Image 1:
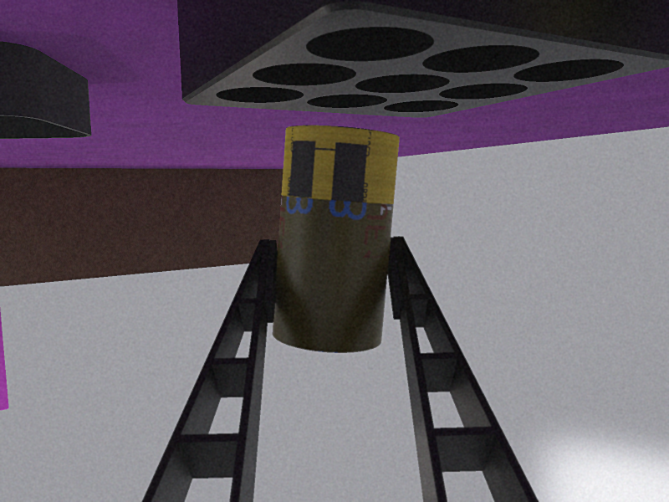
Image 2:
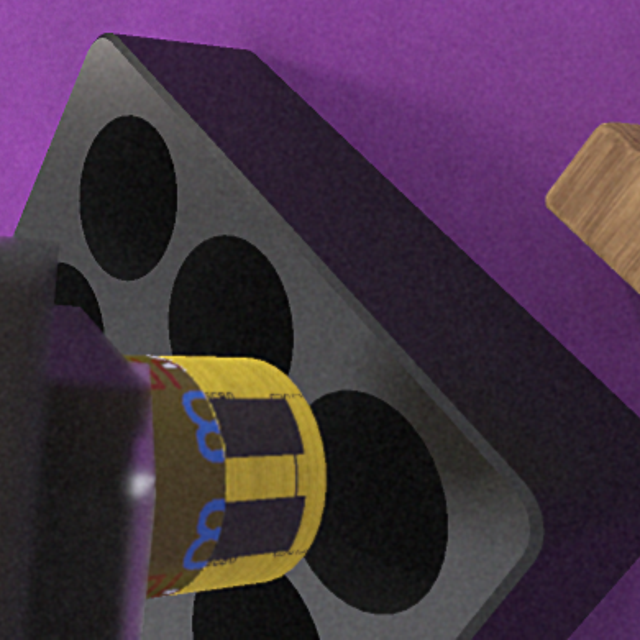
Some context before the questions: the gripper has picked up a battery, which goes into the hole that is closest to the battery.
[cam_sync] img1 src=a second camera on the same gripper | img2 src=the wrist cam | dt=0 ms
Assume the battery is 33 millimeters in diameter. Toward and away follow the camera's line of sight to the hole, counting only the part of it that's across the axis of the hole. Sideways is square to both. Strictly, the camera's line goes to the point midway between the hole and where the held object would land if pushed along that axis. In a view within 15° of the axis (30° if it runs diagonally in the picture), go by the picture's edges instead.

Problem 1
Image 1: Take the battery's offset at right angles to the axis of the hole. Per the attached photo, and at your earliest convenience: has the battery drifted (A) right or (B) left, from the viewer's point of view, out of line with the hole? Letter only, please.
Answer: B

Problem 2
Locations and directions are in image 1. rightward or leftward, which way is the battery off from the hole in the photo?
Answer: leftward

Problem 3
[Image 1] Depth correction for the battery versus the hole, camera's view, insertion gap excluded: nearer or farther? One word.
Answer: nearer

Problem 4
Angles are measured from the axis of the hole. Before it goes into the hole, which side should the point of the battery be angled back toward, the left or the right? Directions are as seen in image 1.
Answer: It should be angled back toward the left.
